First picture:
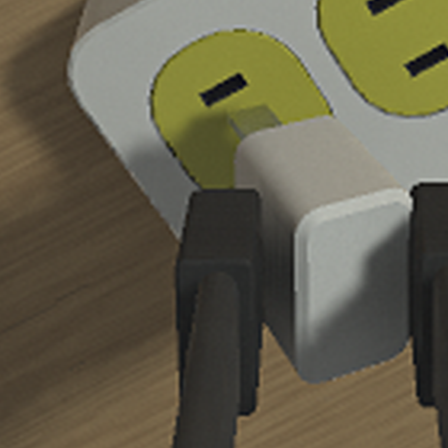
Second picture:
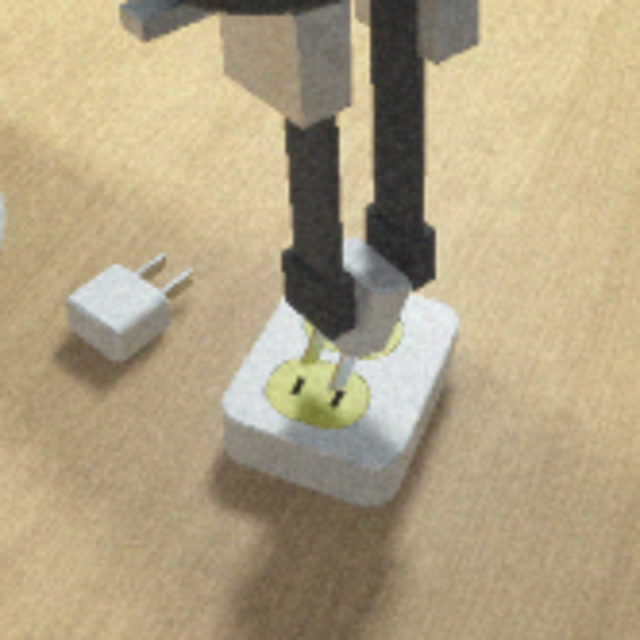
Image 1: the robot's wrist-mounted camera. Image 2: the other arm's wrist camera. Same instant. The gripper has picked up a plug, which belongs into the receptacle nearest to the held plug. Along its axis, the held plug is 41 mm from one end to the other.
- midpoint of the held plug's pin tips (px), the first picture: (246, 148)
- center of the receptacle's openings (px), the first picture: (244, 120)
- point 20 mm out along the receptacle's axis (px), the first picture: (242, 186)
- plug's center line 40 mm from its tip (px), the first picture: (354, 285)
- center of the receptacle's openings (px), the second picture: (317, 392)
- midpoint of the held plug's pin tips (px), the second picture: (321, 377)
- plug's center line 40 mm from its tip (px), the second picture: (366, 266)
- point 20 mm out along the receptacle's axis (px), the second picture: (320, 348)
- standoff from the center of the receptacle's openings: 8 mm
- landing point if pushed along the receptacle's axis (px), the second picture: (320, 393)
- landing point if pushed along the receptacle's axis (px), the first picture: (247, 124)

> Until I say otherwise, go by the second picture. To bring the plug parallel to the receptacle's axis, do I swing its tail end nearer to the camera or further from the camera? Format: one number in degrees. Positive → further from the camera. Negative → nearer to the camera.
-15

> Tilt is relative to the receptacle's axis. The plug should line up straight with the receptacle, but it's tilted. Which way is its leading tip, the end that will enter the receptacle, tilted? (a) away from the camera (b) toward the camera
b

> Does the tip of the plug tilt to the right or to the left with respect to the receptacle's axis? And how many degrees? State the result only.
left, 16°

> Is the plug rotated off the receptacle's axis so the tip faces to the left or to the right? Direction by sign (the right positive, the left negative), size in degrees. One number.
-16

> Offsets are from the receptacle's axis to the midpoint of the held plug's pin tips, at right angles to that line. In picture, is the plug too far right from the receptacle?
Yes

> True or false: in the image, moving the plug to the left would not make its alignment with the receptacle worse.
True

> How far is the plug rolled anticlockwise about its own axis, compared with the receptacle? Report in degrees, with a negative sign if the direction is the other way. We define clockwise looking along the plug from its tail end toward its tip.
-29

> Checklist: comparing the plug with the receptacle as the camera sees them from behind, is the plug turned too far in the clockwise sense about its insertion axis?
Yes
